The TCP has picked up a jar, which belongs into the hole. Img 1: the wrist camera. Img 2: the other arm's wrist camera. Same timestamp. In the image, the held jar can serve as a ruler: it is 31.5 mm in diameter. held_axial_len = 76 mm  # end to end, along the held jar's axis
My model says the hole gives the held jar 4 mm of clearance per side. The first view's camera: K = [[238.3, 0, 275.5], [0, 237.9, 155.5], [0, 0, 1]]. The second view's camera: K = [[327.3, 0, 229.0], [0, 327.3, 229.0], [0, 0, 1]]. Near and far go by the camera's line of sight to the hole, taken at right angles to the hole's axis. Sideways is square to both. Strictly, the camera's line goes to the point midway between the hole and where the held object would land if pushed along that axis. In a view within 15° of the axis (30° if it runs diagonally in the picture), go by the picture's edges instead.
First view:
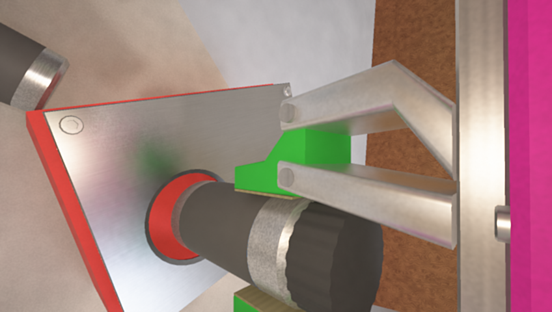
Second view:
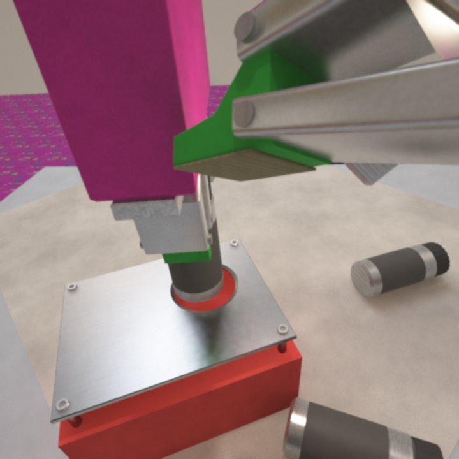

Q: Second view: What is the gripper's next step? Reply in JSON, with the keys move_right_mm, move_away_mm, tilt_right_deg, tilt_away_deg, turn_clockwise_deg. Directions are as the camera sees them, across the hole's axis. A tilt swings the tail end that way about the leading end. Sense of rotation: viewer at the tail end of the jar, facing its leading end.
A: {"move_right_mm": 3.0, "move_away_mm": 0.2, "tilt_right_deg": 0, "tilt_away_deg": 0, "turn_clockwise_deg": 0}
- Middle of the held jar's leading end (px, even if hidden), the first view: (203, 213)
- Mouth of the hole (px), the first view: (195, 216)
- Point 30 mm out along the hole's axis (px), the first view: (235, 229)
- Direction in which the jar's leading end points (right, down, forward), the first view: [-0.72, 0.01, 0.69]
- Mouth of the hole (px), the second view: (204, 285)
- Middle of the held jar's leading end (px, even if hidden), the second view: (199, 285)
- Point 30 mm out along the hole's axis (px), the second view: (198, 249)
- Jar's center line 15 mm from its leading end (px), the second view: (196, 267)
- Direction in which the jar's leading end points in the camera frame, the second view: [0.07, 0.80, 0.60]
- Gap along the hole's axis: 1.2 mm
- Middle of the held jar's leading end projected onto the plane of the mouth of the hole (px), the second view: (199, 286)
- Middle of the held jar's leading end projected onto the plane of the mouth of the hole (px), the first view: (201, 213)
